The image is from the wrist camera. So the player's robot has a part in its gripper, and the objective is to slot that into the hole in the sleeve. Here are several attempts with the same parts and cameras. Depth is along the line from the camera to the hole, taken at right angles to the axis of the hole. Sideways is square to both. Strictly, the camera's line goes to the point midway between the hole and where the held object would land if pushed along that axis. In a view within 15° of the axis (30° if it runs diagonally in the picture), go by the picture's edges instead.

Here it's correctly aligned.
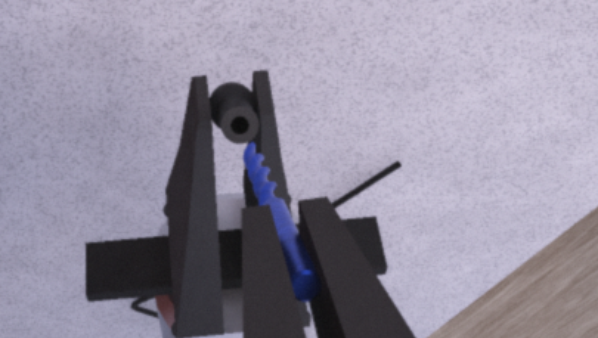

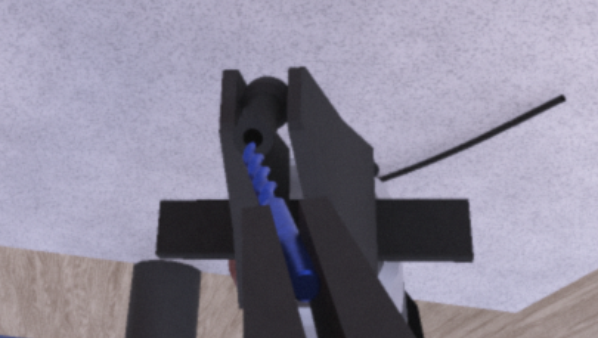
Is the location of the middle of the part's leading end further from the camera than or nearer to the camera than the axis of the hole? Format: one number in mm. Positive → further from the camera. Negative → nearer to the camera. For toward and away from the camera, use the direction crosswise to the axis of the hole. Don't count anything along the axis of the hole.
-1
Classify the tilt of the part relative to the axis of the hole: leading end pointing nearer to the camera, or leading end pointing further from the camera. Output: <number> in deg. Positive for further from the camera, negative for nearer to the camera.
13
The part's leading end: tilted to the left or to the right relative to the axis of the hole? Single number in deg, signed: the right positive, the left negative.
-10
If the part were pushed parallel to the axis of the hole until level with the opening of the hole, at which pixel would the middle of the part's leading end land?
(257, 135)
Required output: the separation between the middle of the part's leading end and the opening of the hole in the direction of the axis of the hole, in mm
8

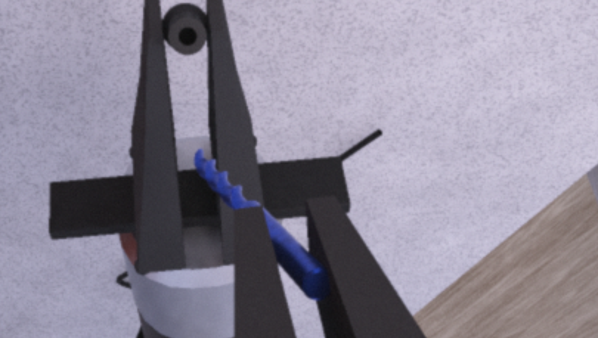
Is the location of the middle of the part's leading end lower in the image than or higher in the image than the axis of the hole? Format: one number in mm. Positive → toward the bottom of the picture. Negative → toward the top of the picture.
18
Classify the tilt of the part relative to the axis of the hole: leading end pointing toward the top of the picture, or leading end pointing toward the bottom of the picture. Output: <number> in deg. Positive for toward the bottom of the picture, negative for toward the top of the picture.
1
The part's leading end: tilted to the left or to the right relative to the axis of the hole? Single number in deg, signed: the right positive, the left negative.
-10
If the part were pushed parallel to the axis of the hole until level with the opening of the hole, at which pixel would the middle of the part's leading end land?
(194, 128)
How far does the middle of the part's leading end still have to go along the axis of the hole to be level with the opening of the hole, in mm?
Unclear when looking along the axis: probably 20 to 39 mm. A look from the side would help.

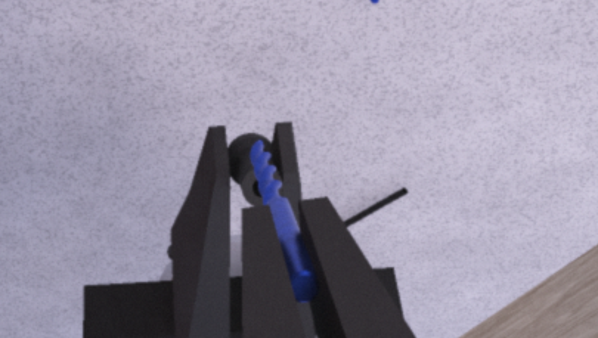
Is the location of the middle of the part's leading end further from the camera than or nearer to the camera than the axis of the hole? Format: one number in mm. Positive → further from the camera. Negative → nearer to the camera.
-8
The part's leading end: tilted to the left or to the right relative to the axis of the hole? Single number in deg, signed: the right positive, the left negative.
1
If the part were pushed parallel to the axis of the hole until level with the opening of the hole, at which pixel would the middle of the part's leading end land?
(254, 141)
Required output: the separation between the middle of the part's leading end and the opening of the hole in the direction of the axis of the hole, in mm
6

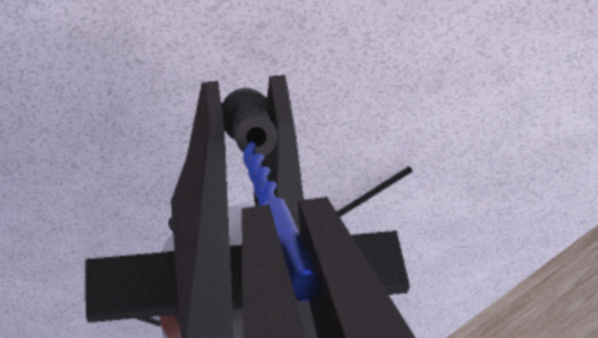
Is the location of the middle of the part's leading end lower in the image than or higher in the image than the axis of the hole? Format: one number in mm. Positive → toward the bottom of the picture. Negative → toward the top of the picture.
1
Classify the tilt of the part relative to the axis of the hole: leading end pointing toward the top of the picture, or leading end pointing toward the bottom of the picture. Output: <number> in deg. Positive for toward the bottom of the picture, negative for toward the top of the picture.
0
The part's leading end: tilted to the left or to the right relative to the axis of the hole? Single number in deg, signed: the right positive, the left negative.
0
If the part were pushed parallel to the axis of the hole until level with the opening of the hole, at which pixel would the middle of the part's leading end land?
(247, 145)
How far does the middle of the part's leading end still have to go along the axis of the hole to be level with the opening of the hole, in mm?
Unclear when looking along the axis: probably 1 to 18 mm. A look from the side would help.

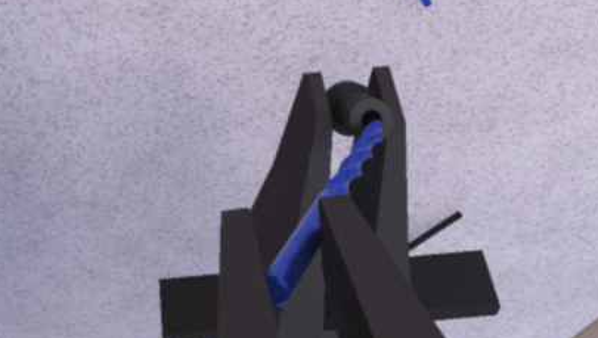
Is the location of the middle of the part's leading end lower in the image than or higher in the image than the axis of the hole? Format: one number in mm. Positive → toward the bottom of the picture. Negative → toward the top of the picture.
1
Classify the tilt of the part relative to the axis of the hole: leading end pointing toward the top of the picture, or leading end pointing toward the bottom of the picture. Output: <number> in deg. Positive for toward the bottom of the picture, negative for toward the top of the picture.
-10
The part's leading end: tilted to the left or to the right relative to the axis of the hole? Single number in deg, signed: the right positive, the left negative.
22
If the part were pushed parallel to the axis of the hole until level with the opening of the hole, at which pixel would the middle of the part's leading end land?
(371, 126)
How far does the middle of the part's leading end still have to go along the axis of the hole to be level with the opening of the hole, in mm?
Unclear when looking along the axis: probably 0 to 16 mm. A look from the side would help.

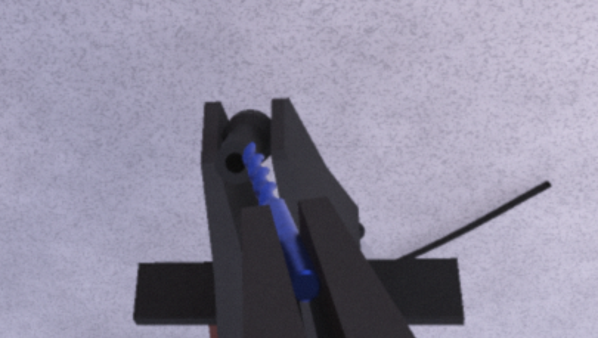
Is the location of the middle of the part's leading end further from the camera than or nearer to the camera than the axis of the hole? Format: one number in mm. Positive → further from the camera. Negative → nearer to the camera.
-4
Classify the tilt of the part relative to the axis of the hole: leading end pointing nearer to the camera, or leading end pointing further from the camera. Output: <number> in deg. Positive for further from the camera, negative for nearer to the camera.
6
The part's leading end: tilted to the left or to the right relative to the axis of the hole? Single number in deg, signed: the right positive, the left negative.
-11
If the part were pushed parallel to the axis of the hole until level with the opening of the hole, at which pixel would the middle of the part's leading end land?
(252, 148)
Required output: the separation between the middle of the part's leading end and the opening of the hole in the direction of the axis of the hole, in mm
3

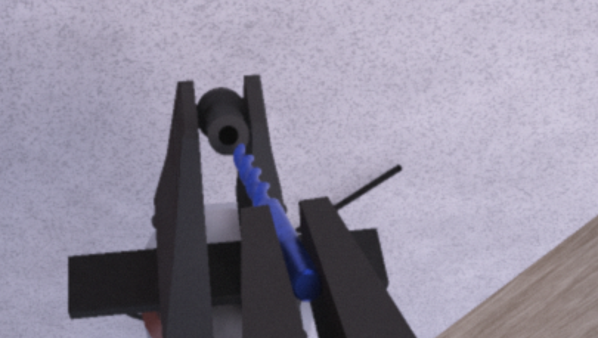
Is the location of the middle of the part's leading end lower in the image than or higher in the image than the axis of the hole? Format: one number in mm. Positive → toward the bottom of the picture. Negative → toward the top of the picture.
1
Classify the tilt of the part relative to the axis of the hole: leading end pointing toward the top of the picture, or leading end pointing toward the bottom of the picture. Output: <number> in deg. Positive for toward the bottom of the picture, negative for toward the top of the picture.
0
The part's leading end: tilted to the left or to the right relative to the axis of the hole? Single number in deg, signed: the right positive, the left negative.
-2
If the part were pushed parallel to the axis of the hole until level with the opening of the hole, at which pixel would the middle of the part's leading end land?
(236, 142)
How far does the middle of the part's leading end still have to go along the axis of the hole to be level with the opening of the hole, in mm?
Unclear when looking along the axis: probably 3 to 21 mm. A look from the side would help.
